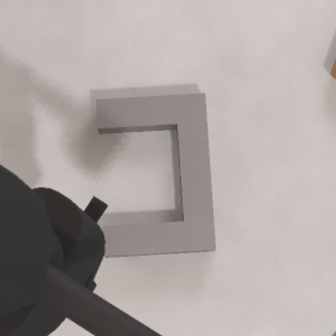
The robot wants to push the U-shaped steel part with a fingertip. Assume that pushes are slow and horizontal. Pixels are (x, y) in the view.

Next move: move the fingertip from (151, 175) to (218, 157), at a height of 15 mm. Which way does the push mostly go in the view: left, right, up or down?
right

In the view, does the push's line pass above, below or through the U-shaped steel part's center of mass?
Through it

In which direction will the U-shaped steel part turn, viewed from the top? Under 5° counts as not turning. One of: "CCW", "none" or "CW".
none
